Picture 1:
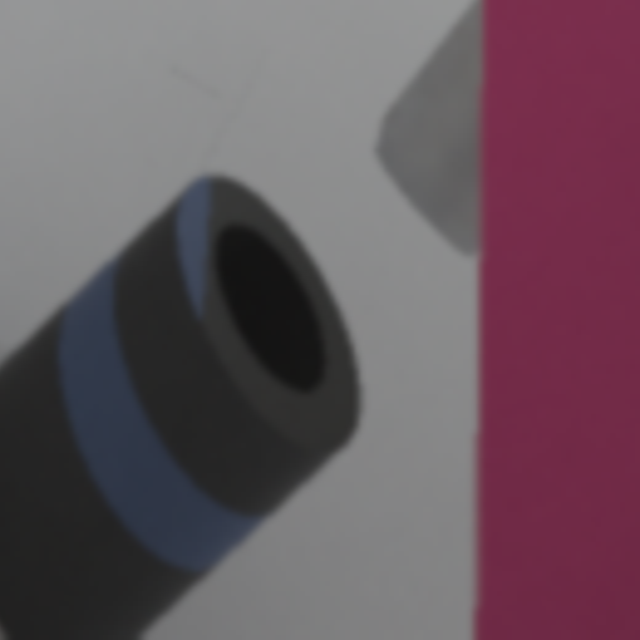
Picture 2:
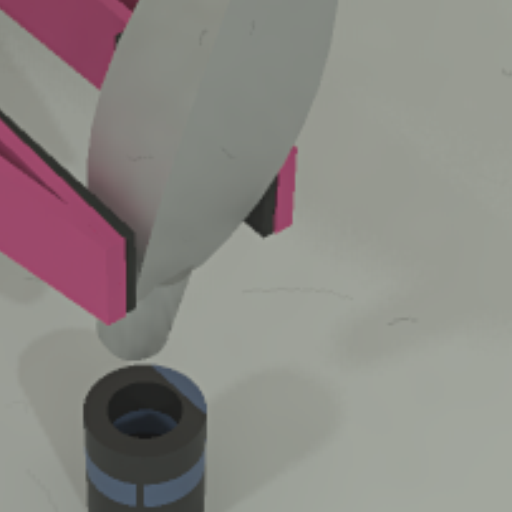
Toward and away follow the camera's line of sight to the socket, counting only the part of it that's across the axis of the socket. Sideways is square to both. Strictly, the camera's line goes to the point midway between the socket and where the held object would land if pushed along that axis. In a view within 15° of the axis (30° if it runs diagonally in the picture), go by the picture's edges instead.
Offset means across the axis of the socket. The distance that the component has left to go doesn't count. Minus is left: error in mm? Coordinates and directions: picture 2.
-2 mm
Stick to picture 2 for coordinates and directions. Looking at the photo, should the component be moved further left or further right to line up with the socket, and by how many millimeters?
Further right, 2 mm
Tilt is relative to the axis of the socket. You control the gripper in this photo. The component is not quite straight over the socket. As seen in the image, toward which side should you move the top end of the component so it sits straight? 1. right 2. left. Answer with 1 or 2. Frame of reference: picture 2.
2
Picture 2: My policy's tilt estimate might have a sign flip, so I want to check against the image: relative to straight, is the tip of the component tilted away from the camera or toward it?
The tip is tilted away from the camera.
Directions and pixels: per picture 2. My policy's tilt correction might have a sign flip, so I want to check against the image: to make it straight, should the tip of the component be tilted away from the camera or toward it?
The tip should be tilted toward the camera.
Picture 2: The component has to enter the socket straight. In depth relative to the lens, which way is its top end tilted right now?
Toward the lens
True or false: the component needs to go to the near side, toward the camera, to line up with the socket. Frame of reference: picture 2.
True
